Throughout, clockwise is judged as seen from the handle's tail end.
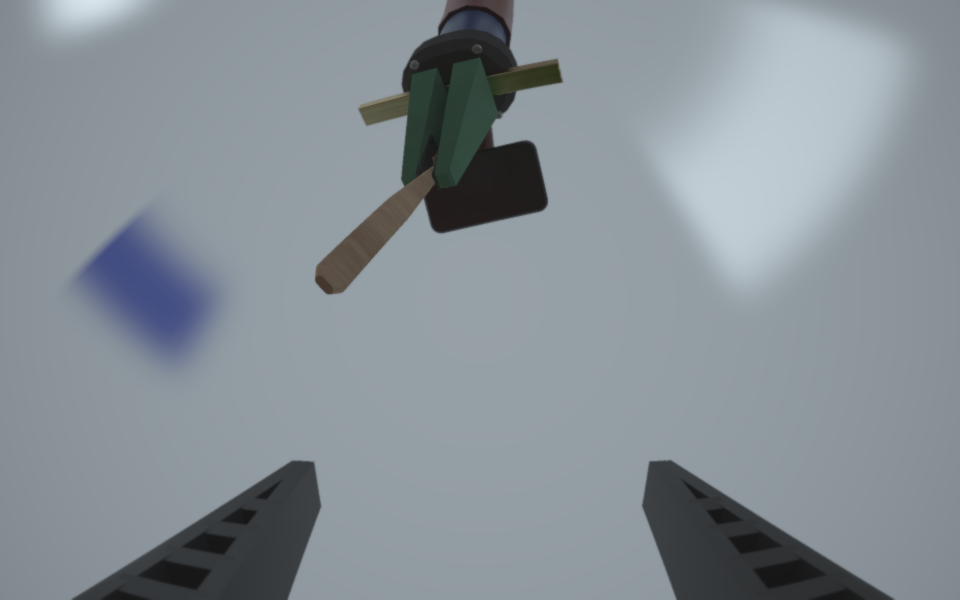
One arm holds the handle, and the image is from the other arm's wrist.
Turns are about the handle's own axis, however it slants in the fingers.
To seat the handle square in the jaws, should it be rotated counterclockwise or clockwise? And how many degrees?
counterclockwise, 27 degrees

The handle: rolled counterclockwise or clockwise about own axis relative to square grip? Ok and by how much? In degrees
clockwise, 27 degrees

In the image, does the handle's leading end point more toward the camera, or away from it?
toward
